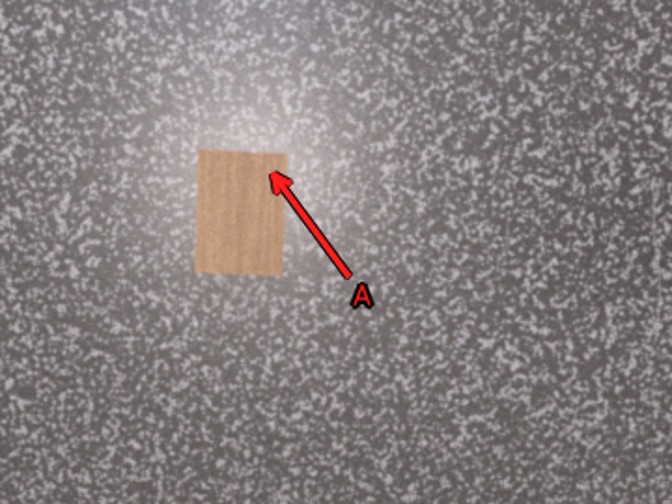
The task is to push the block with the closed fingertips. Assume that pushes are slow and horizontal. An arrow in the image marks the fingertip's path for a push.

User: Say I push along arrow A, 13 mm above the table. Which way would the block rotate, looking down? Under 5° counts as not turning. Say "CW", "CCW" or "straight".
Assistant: CCW
